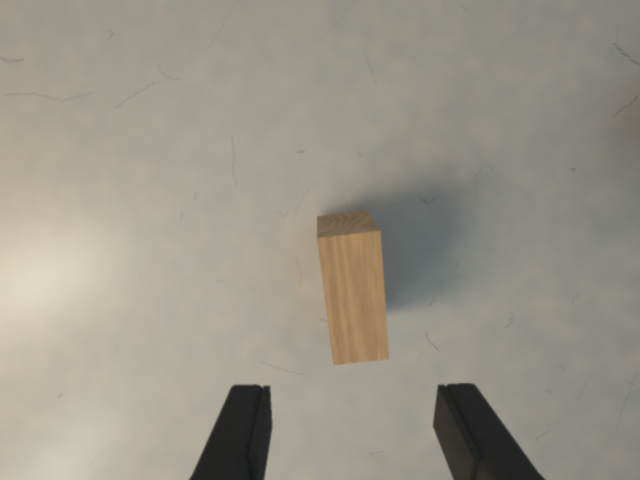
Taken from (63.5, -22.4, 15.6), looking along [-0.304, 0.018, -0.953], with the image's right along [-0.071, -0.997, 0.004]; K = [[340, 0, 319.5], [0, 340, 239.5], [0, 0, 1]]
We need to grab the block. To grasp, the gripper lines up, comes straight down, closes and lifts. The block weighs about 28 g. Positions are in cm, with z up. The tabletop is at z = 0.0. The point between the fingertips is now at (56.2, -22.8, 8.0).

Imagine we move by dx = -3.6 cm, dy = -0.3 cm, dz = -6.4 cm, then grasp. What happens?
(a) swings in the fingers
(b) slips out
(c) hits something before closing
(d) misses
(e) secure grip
d

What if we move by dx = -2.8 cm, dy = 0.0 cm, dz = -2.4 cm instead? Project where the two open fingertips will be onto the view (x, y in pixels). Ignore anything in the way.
(288, 417) and (410, 416)

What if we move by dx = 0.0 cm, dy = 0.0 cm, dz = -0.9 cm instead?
(276, 382) and (425, 381)
